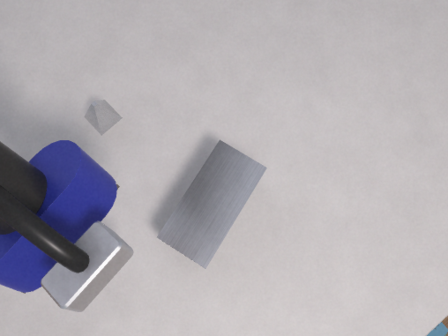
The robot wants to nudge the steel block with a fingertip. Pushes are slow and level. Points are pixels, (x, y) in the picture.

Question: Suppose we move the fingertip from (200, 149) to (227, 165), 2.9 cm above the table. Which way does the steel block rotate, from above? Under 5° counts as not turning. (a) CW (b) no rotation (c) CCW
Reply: a
